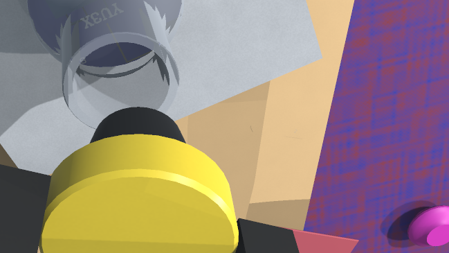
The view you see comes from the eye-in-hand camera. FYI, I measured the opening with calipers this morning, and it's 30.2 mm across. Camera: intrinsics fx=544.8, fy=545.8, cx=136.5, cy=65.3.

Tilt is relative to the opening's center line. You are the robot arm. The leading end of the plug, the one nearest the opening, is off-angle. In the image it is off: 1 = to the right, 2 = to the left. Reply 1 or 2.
1
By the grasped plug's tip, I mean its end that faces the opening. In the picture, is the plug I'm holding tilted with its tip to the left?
No
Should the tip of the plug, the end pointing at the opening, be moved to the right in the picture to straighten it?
No
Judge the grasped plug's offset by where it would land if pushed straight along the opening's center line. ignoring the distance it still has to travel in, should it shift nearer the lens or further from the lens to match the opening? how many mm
further from the lens, 4 mm
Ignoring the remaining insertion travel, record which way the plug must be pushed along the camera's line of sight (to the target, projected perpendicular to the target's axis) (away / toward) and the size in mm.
Away, 4 mm
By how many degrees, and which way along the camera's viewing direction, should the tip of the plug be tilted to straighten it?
3° away from the camera
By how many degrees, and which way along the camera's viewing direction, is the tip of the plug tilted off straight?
3° toward the camera
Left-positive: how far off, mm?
-2 mm
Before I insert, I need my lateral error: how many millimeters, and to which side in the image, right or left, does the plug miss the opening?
2 mm, right
